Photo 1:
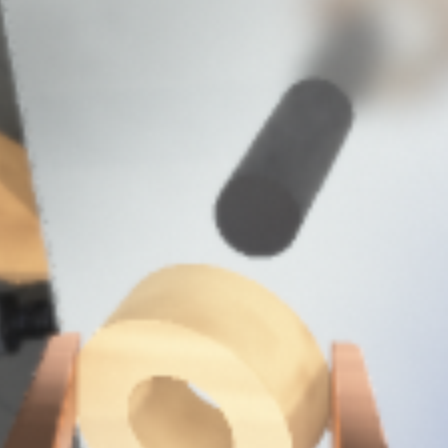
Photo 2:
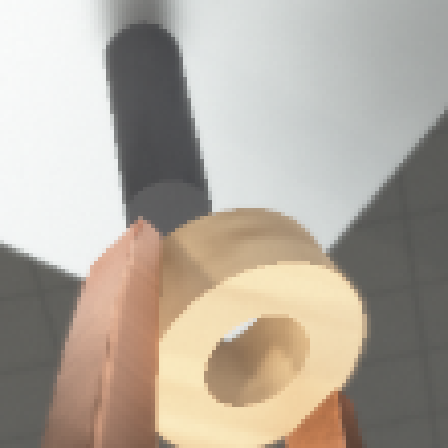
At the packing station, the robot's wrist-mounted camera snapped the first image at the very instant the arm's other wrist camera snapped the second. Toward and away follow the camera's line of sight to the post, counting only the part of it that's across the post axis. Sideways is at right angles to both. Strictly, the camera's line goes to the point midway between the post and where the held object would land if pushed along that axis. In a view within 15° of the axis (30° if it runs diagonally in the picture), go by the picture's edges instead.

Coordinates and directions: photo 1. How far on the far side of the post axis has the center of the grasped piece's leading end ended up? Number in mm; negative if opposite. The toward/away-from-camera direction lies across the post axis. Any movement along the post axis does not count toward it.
3.9
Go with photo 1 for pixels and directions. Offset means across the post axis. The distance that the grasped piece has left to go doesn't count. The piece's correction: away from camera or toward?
Toward the camera.
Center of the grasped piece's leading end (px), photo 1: (225, 364)
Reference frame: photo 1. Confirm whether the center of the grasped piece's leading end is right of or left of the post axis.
Right
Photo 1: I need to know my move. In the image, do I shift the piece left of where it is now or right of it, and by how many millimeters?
Left of it, 4.0 mm
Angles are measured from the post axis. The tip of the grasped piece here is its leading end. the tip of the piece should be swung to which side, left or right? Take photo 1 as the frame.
left
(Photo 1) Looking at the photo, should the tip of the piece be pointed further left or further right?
It should be pointed further left.
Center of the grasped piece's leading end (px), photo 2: (217, 302)
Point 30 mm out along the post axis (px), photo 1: (174, 359)
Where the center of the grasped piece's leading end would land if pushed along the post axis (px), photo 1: (274, 269)
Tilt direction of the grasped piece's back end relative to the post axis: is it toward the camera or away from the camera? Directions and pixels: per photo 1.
Away
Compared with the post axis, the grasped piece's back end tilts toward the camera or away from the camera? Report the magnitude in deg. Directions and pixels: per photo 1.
Away, 16°
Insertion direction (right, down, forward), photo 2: [-0.18, -0.62, 0.76]
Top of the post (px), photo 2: (169, 216)
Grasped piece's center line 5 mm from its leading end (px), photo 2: (240, 336)
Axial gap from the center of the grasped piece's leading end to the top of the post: 20.0 mm
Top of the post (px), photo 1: (256, 216)
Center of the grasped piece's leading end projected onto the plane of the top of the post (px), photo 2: (192, 173)
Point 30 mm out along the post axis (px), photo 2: (204, 423)
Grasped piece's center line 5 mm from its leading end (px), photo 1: (199, 400)
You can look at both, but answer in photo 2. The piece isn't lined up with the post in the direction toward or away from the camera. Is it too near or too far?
Too near
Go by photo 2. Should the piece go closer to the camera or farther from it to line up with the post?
Farther
